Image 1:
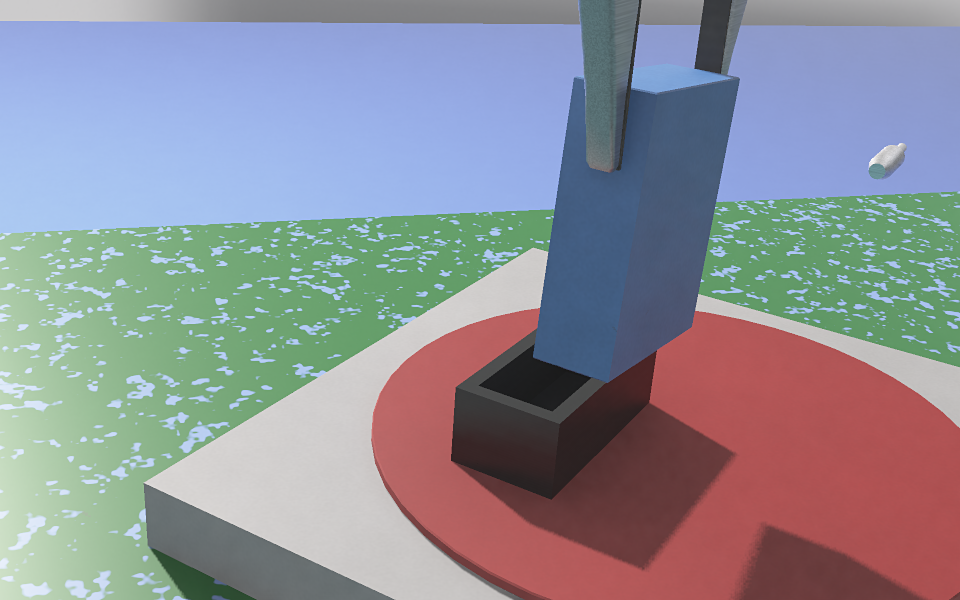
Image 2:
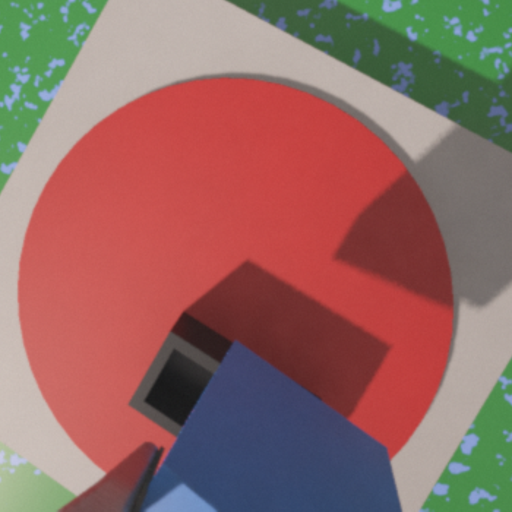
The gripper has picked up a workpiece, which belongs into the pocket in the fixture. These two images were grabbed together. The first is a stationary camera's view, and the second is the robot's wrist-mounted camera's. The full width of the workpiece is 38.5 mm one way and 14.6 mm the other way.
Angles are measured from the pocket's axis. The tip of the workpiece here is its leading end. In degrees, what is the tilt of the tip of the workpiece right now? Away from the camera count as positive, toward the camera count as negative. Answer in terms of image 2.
+2.5°
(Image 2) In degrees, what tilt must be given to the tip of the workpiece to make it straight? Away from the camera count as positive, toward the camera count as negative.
-2.5°
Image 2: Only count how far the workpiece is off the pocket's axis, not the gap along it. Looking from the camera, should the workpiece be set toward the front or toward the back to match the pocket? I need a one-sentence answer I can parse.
It should be set toward the back.
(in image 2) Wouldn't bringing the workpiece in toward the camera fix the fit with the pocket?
No
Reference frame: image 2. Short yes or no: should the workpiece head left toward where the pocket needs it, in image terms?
Yes
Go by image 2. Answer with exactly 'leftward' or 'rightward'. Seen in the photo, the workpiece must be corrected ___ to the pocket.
leftward
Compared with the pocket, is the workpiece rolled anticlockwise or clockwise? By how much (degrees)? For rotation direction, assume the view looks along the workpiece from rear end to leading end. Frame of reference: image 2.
0.9 degrees clockwise
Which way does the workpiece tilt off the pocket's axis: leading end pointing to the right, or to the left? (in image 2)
right
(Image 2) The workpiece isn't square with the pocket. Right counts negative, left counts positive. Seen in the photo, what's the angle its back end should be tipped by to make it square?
-5.6°
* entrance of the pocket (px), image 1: (563, 359)
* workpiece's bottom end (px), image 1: (616, 342)
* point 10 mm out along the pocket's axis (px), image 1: (567, 315)
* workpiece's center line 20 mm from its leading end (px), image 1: (634, 239)
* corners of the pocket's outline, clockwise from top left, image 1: (478, 385), (572, 315), (639, 336), (552, 411)
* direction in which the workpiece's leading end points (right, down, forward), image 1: [-0.12, 0.94, 0.33]
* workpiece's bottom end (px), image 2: (291, 418)
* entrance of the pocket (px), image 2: (224, 418)
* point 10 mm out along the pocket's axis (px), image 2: (219, 442)
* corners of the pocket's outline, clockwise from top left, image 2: (173, 348), (310, 436), (277, 491), (143, 401)
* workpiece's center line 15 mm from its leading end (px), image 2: (285, 457)
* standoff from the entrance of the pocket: 12.8 mm
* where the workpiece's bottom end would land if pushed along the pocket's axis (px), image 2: (290, 390)
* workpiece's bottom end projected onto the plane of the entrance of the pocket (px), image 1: (609, 402)
